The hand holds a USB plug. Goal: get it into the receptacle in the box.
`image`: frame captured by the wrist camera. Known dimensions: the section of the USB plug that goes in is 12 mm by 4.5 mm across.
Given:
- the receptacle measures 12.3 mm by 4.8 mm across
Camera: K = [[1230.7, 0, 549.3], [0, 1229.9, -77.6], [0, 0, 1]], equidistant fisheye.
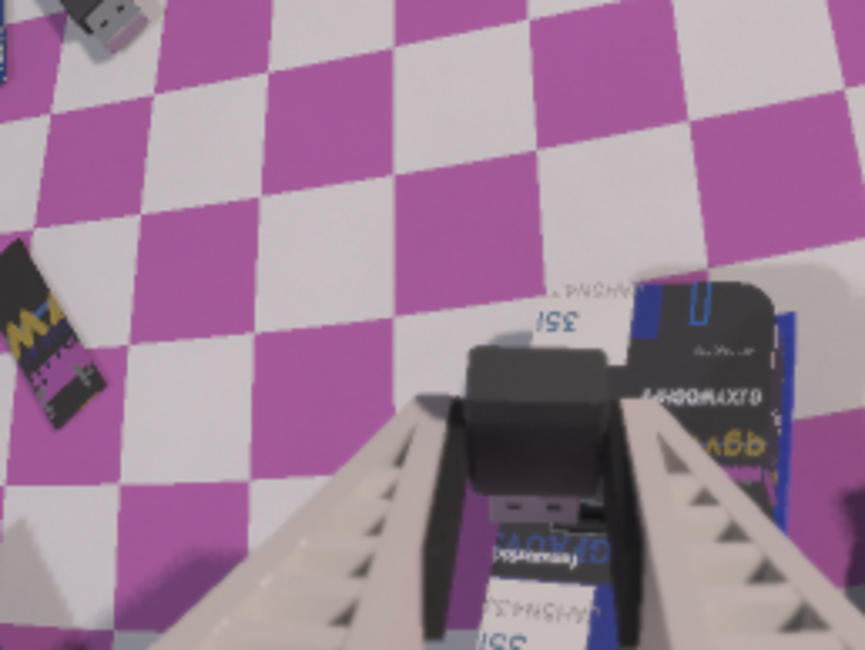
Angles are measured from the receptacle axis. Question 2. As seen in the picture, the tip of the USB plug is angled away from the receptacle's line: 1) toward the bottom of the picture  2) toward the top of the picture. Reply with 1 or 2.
1

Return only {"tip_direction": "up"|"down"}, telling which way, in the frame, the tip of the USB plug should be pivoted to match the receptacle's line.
{"tip_direction": "up"}

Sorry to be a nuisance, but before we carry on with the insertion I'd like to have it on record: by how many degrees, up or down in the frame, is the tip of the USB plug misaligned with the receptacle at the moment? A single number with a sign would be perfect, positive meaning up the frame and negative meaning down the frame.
-6°

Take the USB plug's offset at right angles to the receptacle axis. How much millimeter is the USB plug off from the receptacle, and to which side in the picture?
4.4 mm to the left

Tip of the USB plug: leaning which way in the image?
Left

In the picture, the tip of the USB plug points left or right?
left

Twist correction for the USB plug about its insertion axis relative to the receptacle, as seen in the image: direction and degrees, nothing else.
clockwise 9°

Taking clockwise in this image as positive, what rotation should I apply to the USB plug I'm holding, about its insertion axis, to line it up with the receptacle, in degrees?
+9°

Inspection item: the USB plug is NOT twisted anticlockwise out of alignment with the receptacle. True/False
False

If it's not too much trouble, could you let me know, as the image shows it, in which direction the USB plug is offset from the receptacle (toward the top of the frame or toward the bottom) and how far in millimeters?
Toward the bottom of the frame, 3.6 mm
